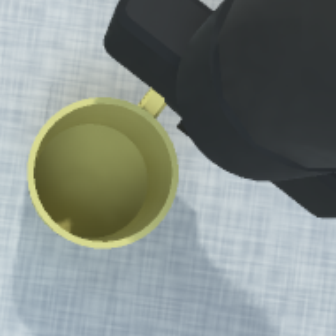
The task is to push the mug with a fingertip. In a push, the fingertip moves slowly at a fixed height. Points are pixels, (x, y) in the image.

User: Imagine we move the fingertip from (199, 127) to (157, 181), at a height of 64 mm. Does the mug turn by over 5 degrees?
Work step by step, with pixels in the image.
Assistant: In the image, it goes mostly down.
The center of mass is at (101, 170). Projected to the push's height, it's at (105, 166).
The push's line passes right of the center of mass.
Pushing down, right of the center of mass, turns it clockwise.
Answer: Yes
